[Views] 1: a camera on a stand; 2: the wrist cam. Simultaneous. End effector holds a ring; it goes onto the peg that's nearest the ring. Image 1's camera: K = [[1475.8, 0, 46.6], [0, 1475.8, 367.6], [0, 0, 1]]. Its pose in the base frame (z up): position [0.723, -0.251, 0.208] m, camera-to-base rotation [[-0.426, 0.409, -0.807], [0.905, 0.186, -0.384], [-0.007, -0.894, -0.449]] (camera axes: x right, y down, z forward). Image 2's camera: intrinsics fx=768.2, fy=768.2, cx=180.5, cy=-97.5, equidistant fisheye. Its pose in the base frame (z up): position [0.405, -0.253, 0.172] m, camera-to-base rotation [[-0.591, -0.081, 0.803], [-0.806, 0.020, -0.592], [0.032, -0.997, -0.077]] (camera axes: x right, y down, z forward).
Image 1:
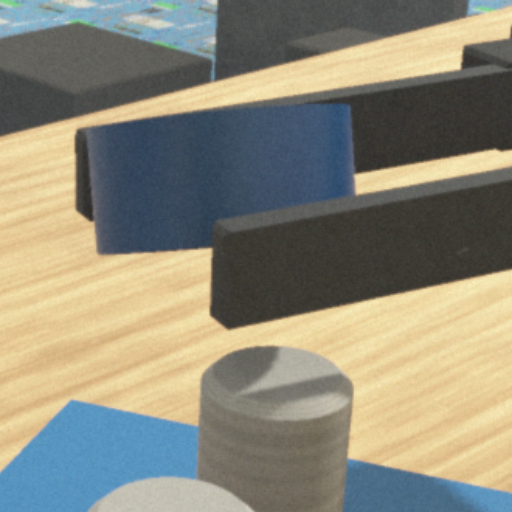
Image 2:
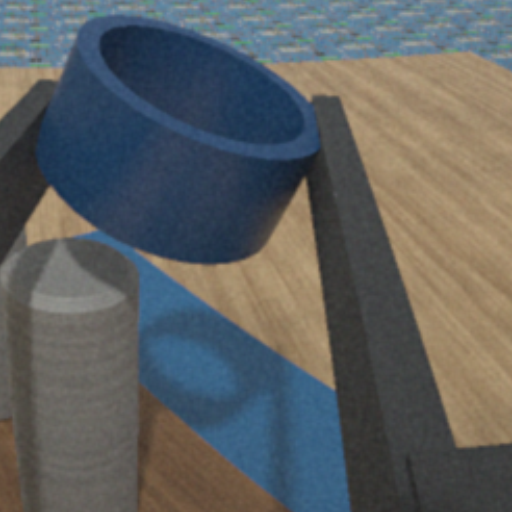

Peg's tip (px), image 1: (277, 373)
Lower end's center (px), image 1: (226, 244)
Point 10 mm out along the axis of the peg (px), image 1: (281, 318)
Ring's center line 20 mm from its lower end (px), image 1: (217, 123)
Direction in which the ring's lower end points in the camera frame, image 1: [0.08, 0.99, 0.10]
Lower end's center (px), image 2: (156, 181)
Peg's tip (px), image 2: (69, 265)
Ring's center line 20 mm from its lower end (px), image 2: (202, 83)
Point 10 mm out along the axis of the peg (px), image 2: (68, 217)
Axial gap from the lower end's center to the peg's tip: 17.7 mm
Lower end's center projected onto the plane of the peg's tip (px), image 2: (154, 267)
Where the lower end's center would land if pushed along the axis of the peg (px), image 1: (221, 339)
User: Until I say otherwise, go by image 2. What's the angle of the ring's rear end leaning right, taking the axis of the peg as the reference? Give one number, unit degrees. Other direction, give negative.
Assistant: +20
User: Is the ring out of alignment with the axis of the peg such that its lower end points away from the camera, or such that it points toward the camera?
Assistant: Away
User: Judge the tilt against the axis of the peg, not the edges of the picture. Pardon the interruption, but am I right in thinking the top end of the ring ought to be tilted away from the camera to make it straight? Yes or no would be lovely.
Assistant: Yes
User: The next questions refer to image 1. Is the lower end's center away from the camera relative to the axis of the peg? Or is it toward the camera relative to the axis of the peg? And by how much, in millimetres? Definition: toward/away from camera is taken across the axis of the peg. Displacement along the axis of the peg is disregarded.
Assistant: Away, 11.6 mm
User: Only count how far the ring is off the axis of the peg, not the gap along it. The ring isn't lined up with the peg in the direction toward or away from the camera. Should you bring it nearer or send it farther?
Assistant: Nearer
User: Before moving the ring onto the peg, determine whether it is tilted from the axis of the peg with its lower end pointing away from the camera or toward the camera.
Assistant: Toward
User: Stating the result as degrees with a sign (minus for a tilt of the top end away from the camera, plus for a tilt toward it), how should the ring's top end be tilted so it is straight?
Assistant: +20°
